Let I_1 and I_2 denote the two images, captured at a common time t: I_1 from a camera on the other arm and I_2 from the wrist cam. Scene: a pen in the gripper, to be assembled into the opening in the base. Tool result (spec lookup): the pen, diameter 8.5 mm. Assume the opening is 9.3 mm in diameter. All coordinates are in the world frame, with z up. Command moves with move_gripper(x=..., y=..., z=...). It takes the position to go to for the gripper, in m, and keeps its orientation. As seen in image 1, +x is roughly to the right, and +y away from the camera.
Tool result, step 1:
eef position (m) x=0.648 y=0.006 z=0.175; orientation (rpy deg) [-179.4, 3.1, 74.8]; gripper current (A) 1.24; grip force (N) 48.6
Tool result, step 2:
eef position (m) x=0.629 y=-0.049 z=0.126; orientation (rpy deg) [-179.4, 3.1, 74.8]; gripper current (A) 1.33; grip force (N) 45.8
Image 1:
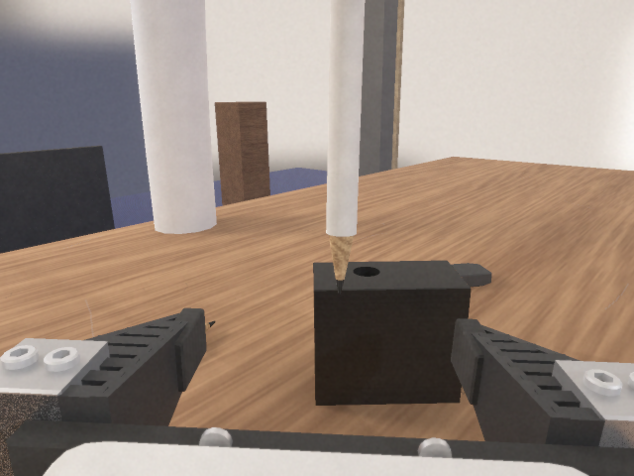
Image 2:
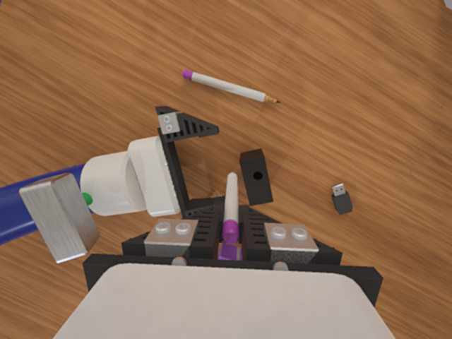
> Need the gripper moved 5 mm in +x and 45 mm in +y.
move_gripper(x=0.634, y=-0.004, z=0.126)
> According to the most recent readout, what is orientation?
[-179.4, 3.1, 74.8]
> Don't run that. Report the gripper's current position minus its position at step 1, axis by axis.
x=-0.019 y=-0.055 z=-0.049
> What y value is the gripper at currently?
-0.049
